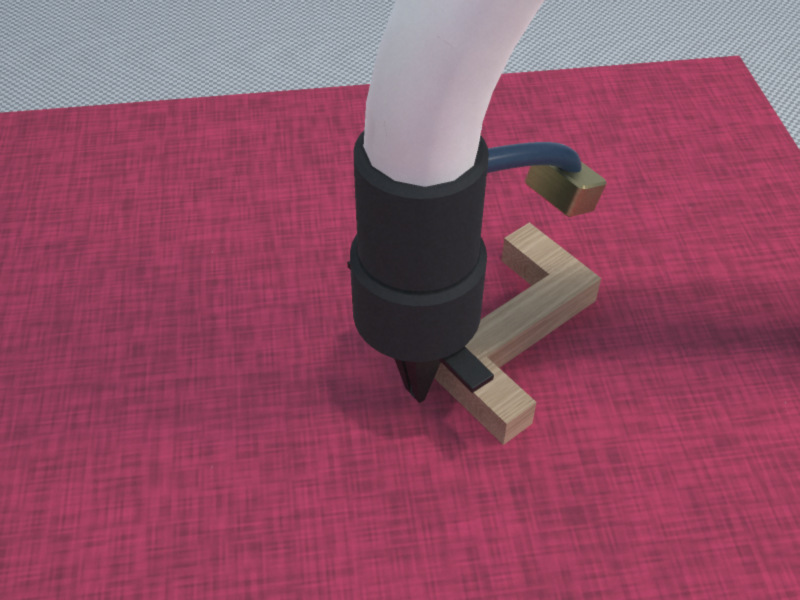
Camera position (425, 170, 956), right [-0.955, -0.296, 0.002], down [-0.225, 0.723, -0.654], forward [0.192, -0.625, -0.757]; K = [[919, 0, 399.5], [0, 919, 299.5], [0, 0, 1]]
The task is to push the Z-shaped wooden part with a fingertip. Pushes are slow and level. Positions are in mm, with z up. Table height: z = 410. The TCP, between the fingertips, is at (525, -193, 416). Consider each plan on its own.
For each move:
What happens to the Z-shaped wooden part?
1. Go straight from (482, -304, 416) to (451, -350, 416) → It slides, and turns clockwise by about 5° (seen from above).
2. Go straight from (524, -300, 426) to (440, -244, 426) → It slides, and turns counterclockwise by about 20° (seen from above).
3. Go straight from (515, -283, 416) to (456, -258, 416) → It slides, and turns counterclockwise by about 20° (seen from above).
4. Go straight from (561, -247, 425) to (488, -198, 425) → It slides, and turns counterclockwise by about 25° (seen from above).
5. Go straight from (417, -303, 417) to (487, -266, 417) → It slides, and turns counterclockwise by about 20° (seen from above).
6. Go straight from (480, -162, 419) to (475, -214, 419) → It slides along with almost no turn.
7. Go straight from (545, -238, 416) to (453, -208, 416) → It slides, and turns counterclockwise by about 40° (seen from above).
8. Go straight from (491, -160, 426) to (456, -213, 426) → It slides, and turns counterclockwise by about 10° (seen from above).
